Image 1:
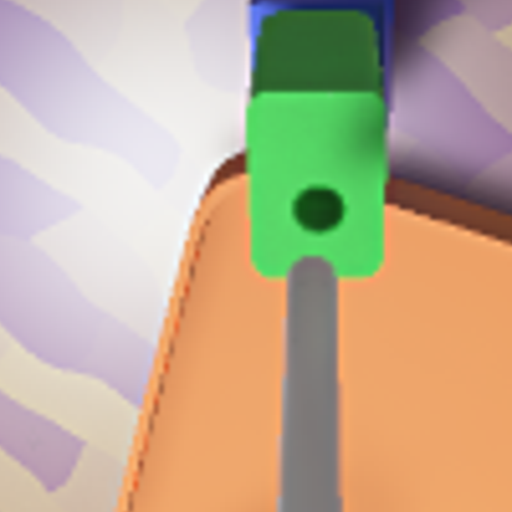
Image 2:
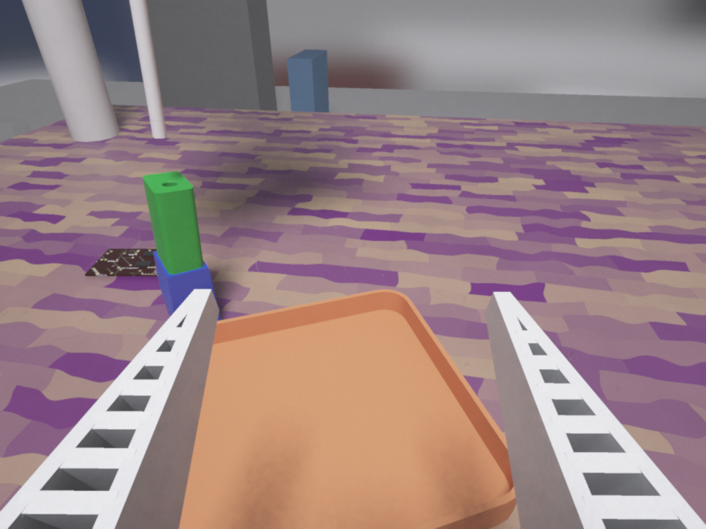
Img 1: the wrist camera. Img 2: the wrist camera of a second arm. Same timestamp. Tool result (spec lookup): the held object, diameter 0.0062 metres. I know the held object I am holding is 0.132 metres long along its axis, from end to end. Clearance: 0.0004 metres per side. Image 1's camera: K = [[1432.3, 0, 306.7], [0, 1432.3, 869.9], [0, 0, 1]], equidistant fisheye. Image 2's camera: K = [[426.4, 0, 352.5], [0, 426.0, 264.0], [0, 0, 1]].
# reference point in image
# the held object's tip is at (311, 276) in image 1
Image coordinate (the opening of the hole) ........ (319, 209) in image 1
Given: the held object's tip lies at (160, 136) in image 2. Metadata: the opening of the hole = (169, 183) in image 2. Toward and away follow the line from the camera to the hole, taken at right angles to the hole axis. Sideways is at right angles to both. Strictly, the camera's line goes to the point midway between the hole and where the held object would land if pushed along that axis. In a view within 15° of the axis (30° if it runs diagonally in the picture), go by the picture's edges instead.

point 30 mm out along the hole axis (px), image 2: (159, 122)

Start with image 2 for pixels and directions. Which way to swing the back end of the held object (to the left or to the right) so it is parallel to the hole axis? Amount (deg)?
0°
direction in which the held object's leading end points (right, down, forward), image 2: [-0.07, 0.86, 0.51]
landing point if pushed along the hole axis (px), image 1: (312, 208)
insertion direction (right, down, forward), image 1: [0.01, -0.75, 0.66]
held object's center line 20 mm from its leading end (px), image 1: (311, 349)
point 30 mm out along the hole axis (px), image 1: (319, 300)
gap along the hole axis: 23.4 mm
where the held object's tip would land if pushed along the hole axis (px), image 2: (167, 184)
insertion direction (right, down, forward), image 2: [-0.06, 0.86, 0.51]

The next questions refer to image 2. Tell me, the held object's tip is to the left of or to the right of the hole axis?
left

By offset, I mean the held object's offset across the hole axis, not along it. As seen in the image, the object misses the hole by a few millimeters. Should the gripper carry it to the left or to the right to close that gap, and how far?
To the right, 1.0 mm
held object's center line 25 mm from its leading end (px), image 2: (150, 79)
